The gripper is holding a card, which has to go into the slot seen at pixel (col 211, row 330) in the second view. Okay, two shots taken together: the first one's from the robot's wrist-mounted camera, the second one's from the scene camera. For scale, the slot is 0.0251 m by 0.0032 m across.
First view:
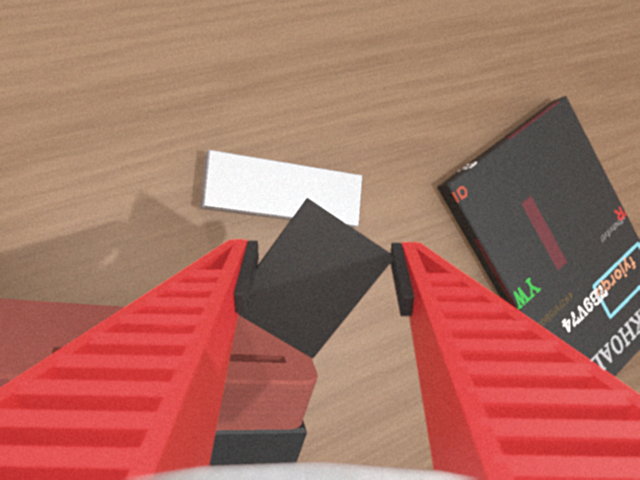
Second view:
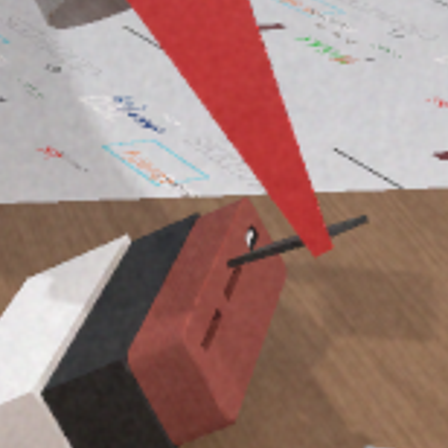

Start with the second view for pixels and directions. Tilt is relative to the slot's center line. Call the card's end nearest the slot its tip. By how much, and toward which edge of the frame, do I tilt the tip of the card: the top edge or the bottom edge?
6° toward the bottom edge

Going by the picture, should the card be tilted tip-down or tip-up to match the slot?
tip-down

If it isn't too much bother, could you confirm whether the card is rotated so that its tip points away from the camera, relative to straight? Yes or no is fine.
Yes

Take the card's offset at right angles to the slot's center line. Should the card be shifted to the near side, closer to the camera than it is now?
No

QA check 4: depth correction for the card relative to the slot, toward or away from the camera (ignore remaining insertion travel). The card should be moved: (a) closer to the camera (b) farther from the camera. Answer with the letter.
b

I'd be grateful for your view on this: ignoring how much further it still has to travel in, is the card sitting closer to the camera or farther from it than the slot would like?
closer

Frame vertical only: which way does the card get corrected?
Toward the bottom

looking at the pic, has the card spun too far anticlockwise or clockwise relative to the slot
clockwise

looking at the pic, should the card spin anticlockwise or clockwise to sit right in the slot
anticlockwise

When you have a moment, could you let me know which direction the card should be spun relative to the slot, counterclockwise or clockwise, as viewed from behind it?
Counterclockwise
